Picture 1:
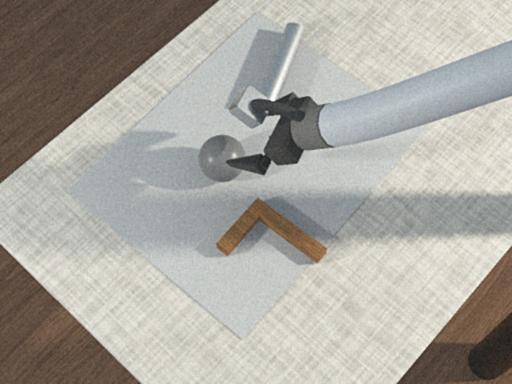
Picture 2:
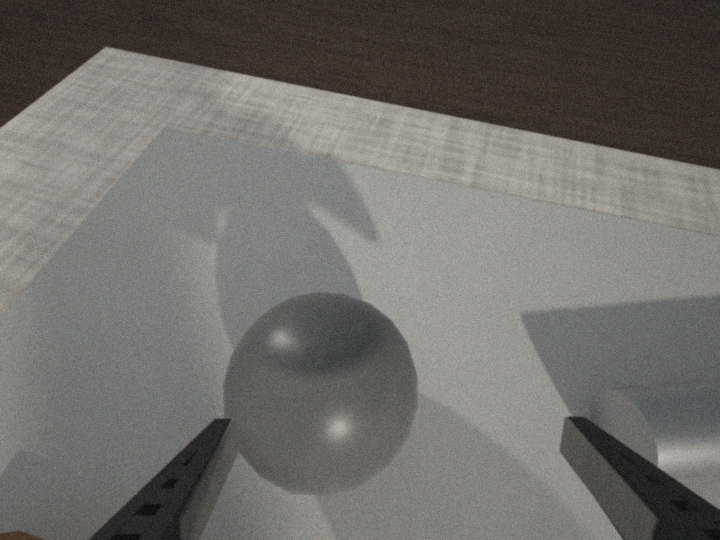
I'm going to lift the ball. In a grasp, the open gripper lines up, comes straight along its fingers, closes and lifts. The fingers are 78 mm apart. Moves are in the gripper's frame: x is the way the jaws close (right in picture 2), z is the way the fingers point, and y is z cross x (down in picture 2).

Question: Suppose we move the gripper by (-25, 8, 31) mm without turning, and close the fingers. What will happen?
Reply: It's held firmly, and lifts cleanly.
